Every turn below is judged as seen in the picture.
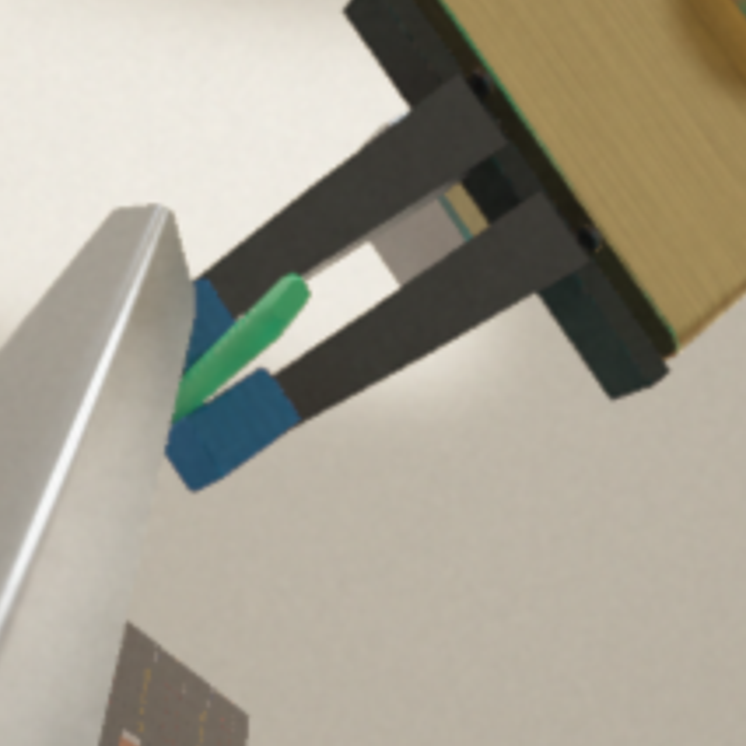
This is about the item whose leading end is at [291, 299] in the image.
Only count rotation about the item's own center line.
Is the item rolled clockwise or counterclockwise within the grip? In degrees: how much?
17° counterclockwise
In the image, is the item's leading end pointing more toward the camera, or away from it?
Toward
